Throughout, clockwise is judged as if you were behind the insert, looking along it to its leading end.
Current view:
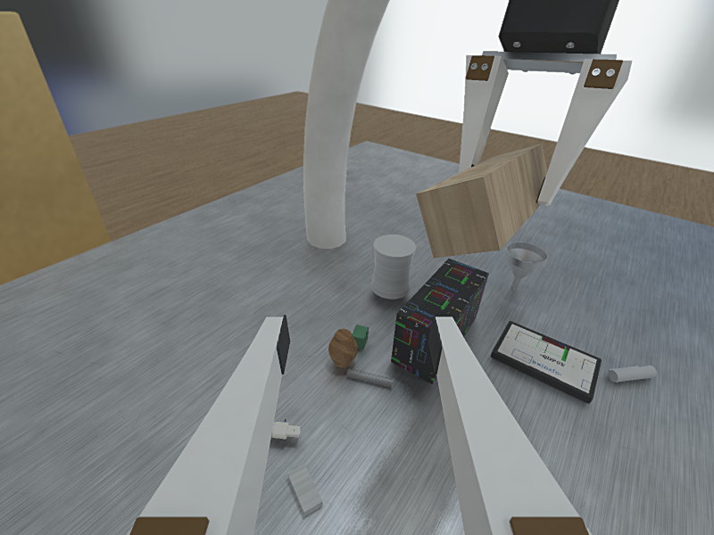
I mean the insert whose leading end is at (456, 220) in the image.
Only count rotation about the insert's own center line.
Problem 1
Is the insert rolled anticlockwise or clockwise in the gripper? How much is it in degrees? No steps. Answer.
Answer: clockwise, 24.7 degrees
